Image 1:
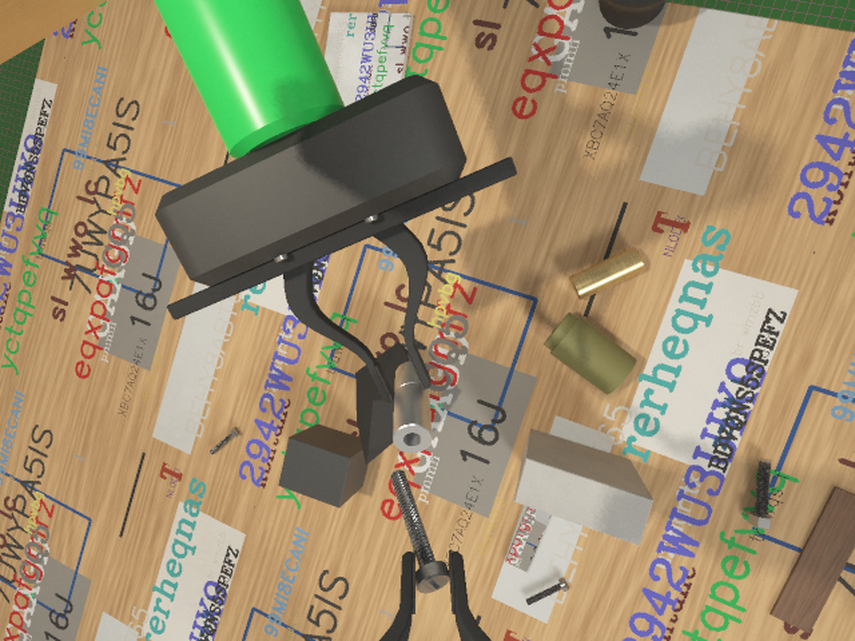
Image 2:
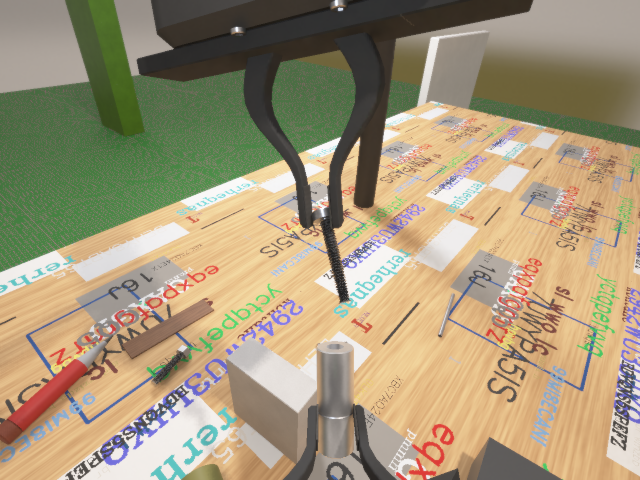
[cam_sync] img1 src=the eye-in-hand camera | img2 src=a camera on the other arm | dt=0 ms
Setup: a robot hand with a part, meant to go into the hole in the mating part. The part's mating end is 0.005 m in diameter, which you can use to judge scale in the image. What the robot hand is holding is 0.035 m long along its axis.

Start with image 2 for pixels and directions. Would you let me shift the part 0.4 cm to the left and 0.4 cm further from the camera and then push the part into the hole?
No. Tilt the part's back end 13.2° to the right and 13.0° nearer to the camera, pivoting on its tip. Then make that move, and push it straight in.
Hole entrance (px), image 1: (412, 439)
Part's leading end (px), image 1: (397, 474)
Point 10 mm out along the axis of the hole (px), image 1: (412, 461)
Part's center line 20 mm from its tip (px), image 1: (416, 531)
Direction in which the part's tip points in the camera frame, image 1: [-0.32, -0.58, 0.75]
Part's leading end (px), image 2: (345, 302)
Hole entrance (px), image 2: (335, 346)
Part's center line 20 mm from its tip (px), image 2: (332, 249)
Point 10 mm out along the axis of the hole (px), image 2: (335, 320)
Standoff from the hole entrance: 1.7 cm
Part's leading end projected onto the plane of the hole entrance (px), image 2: (345, 350)
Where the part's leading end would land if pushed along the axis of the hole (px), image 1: (398, 435)
